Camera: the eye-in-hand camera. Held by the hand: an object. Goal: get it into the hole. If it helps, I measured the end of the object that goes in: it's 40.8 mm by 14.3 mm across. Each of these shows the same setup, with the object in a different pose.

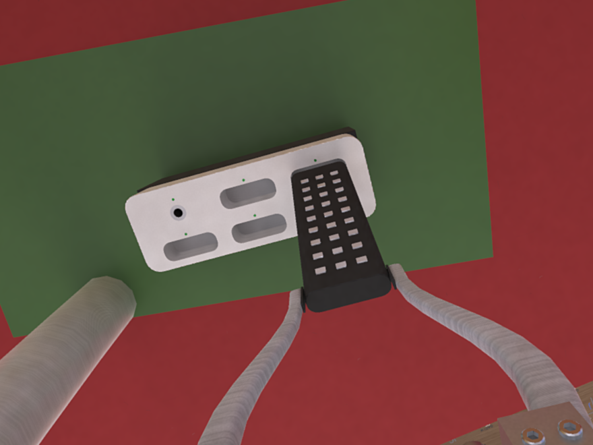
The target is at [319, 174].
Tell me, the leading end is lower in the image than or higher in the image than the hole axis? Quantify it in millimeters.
0 mm
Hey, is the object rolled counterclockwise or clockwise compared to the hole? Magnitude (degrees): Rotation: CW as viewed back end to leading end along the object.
0°
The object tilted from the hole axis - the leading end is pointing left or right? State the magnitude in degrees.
Left, 5°

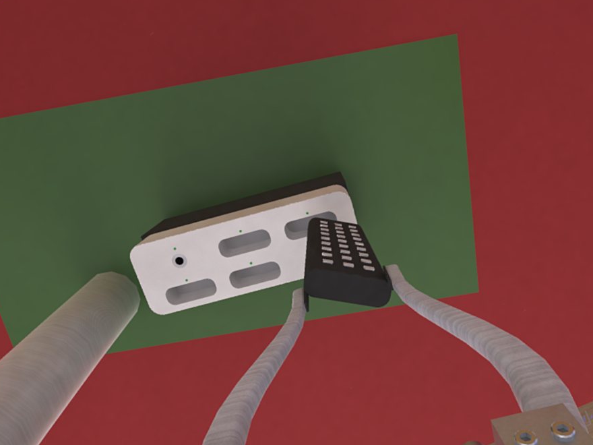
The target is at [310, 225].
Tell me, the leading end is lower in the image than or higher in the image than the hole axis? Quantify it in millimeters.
Higher, 1 mm
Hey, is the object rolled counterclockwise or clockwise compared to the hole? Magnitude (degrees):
Clockwise, 25°
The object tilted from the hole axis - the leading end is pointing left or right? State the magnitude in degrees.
Right, 1°

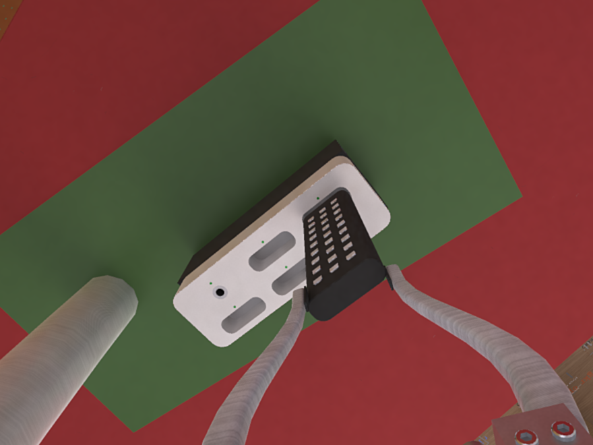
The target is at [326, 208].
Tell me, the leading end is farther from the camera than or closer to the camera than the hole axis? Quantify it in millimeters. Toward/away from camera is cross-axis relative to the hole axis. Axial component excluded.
0 mm
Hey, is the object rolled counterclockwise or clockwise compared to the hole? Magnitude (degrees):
0°
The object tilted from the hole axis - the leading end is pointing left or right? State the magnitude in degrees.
0°

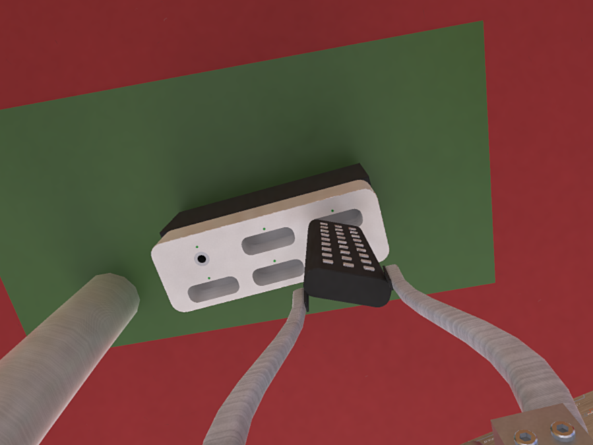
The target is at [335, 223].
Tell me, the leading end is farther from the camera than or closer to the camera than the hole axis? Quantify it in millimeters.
Farther, 3 mm
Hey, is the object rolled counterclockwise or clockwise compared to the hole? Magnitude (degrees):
Clockwise, 25°
